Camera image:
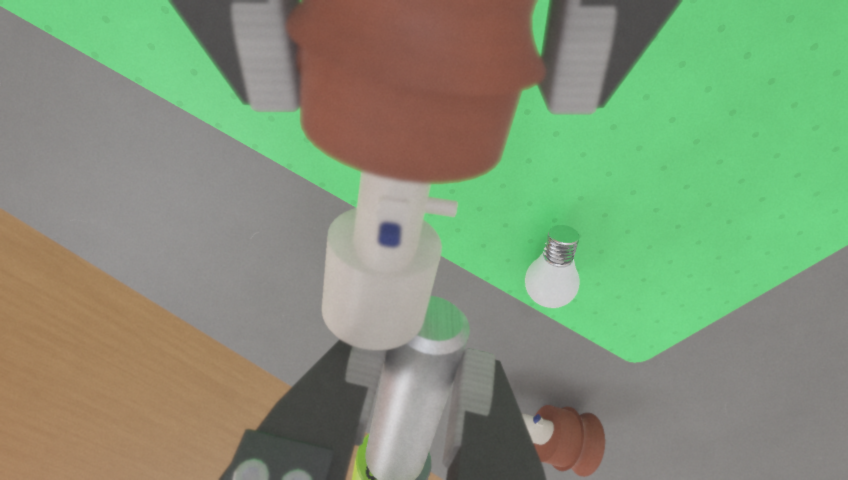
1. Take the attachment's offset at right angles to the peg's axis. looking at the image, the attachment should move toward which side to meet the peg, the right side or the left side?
the right side

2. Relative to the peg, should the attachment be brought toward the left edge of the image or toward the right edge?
It should be brought toward the right edge.

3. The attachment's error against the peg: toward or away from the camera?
Toward
